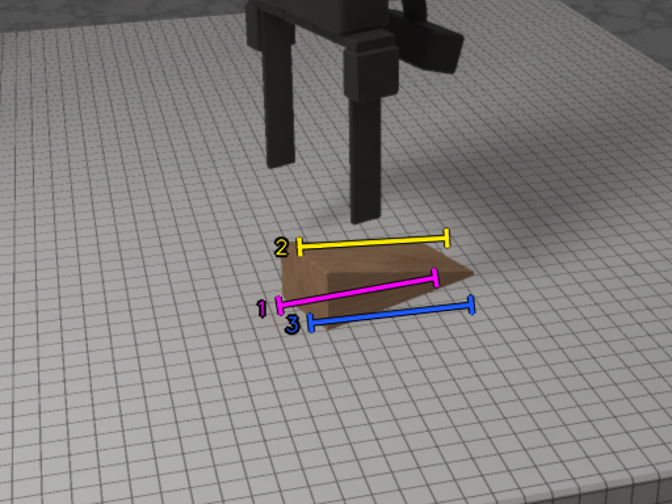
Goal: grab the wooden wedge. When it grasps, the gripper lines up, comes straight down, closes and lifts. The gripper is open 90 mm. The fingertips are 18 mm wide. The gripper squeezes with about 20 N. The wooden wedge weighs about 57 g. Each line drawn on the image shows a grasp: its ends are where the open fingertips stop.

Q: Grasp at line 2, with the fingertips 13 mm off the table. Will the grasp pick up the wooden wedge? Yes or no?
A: No
